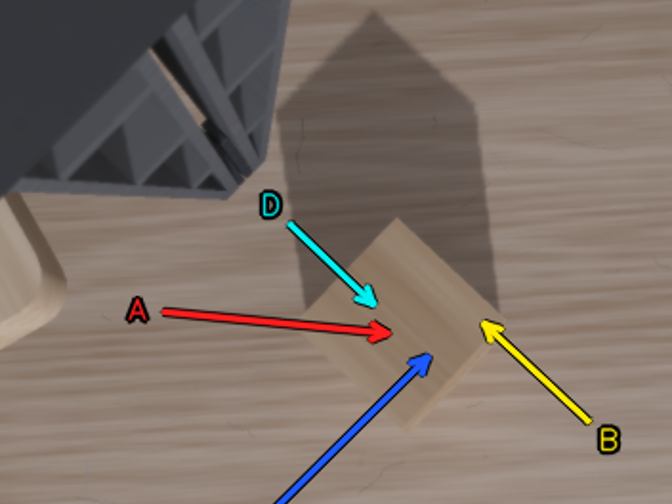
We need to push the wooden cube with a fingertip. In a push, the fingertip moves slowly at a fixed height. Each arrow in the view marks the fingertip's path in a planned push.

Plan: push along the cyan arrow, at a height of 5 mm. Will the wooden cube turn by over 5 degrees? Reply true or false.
false
